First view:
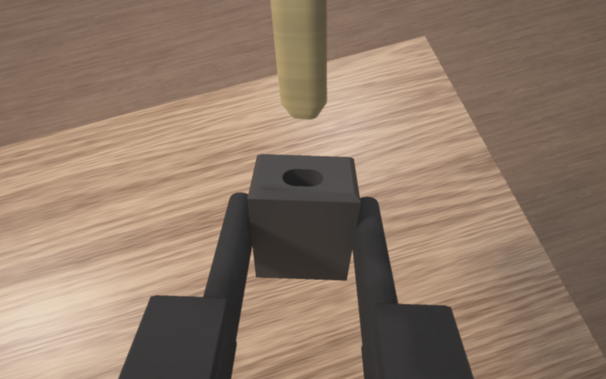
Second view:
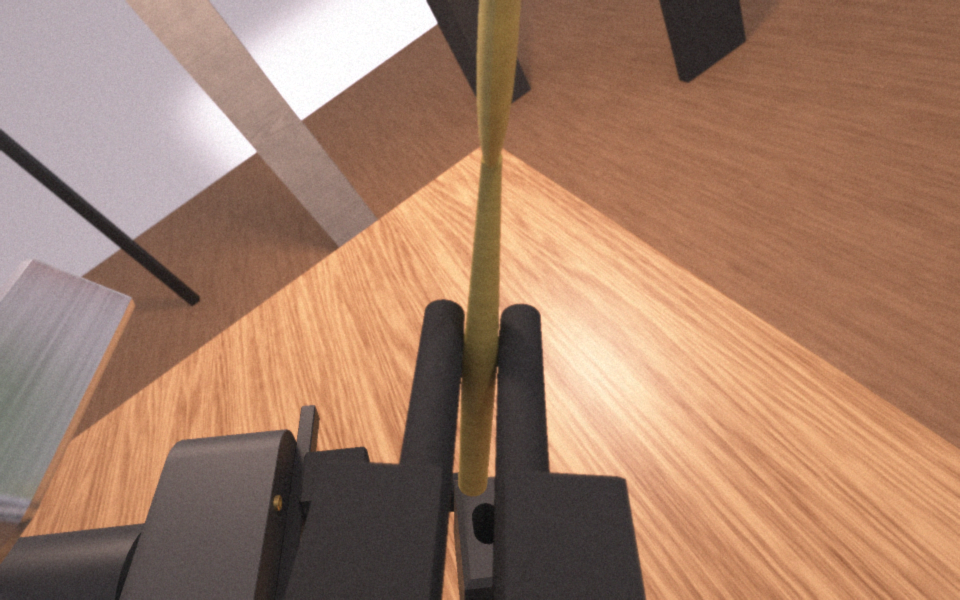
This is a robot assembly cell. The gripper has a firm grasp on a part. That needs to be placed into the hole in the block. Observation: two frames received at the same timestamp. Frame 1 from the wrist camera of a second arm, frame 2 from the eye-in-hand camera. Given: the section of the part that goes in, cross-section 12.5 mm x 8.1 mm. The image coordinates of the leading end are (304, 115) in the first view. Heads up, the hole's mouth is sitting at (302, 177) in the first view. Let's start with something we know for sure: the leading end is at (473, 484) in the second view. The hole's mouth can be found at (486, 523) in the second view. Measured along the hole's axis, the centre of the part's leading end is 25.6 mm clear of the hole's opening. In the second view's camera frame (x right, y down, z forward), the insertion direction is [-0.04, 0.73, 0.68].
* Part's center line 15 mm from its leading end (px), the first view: (301, 59)
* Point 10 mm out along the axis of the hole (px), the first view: (303, 152)
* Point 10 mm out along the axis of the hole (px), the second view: (488, 508)
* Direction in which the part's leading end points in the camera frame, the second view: [-0.04, 0.78, 0.62]
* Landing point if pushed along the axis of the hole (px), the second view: (470, 524)
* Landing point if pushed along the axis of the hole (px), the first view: (302, 187)

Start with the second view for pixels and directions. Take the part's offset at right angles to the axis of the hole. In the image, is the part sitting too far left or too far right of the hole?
Left

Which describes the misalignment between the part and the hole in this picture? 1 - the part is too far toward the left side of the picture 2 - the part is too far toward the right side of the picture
1

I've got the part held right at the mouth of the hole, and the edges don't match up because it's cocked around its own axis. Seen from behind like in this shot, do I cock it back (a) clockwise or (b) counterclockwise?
b

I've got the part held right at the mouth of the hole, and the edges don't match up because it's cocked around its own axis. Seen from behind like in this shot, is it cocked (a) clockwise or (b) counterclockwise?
a

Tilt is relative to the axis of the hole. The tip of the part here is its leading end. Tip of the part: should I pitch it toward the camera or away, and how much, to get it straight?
Away, 4.2°

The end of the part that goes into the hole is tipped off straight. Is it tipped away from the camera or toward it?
toward

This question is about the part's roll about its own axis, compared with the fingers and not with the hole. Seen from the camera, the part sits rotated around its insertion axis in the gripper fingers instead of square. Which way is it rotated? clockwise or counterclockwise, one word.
clockwise

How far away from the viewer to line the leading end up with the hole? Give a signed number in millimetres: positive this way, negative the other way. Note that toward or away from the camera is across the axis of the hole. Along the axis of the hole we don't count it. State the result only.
1

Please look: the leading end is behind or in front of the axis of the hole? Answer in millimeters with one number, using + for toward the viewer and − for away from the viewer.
1
